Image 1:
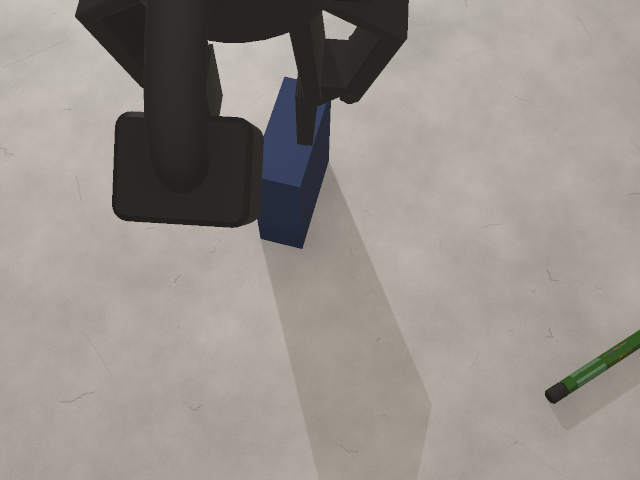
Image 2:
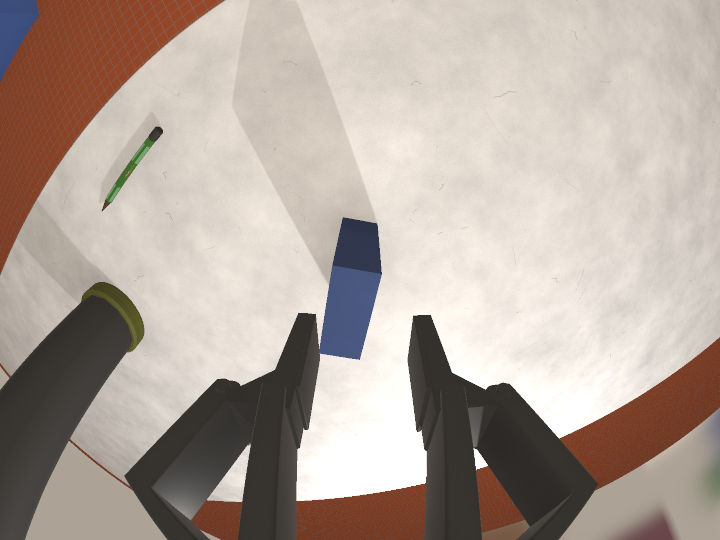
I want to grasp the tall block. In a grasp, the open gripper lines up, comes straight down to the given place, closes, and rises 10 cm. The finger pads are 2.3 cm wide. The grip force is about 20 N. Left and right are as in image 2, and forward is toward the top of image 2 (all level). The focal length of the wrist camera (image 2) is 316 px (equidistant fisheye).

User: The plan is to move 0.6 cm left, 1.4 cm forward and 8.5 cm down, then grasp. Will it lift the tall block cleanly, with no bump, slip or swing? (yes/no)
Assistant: no

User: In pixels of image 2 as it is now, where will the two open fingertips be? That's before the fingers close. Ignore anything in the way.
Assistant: (326, 227) and (385, 227)
